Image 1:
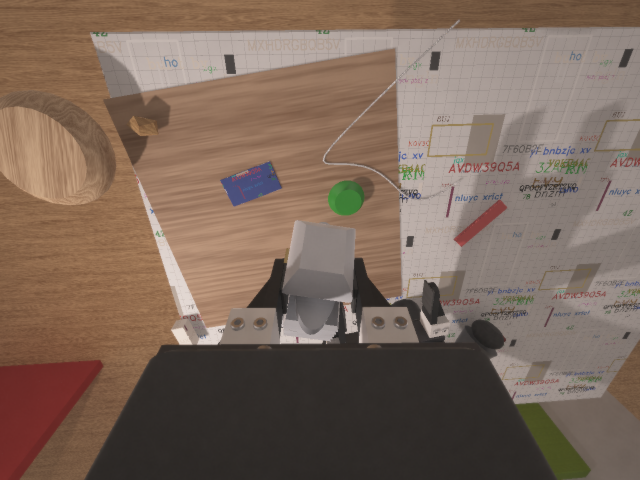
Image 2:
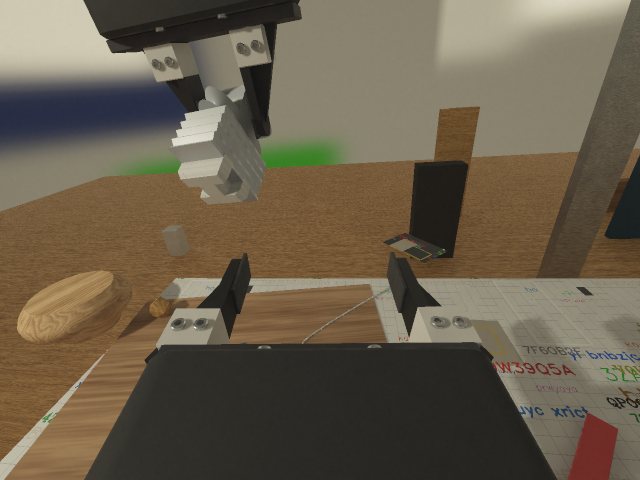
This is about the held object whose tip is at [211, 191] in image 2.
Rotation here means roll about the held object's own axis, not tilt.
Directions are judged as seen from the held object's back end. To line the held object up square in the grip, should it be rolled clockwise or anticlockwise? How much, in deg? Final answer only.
Anticlockwise, 6.5 degrees

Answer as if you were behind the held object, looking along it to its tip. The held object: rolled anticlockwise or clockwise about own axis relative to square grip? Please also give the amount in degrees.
Clockwise, 6.5 degrees

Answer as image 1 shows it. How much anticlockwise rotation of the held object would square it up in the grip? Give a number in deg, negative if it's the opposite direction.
6.5

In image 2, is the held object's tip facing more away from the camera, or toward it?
Toward
